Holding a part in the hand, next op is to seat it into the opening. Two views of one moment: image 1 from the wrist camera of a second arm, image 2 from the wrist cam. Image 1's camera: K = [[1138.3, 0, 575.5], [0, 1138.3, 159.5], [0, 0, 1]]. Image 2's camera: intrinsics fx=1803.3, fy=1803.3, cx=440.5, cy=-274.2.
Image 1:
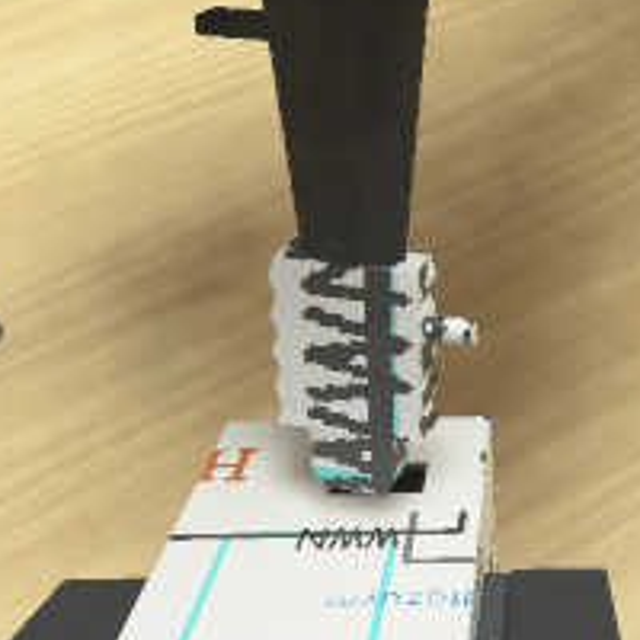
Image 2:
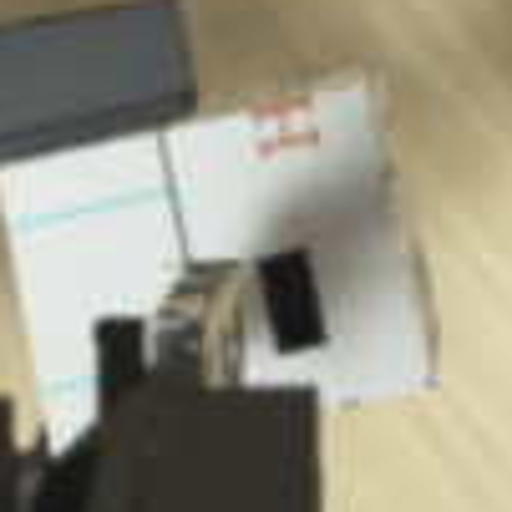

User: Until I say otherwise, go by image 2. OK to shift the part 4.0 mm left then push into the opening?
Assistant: Not yet. That move goes the wrong way. Swing the part's back end 3.1 deg up in the image, pivoting on its tip. Roll it 12.1 deg counterclockwise, as seen from its back end. Shift the part 4.0 mm right. Then guide it straight in.
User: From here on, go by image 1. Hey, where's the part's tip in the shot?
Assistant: (361, 482)
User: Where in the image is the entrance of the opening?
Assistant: (378, 478)
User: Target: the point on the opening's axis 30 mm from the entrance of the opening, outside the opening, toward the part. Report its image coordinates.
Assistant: (347, 84)
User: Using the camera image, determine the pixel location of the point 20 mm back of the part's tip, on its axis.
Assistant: (352, 218)
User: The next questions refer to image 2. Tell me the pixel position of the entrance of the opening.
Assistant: (291, 301)
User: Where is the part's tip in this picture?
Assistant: (229, 316)
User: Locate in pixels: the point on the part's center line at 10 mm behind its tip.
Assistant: (202, 362)
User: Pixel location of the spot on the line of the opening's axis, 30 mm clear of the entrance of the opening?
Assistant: (230, 429)
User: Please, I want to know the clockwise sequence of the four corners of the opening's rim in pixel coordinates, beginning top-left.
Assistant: (259, 261), (303, 251), (324, 342), (279, 352)
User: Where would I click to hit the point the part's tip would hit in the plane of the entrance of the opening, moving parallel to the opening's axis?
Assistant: (233, 308)
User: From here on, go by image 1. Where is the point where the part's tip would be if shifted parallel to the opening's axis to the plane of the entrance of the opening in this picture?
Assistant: (364, 511)
